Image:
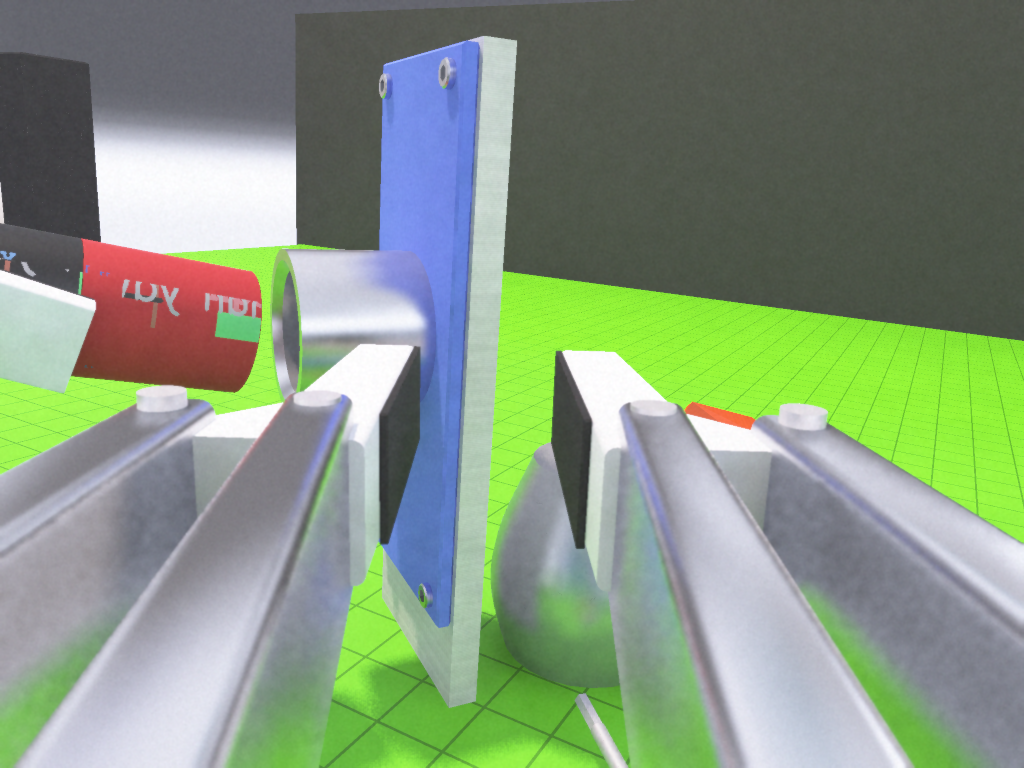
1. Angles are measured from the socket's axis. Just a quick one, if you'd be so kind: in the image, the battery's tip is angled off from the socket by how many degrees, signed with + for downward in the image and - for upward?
+10.0°

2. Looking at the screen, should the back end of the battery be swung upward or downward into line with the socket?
downward

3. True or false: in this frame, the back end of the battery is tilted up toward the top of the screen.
True

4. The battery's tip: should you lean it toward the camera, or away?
toward
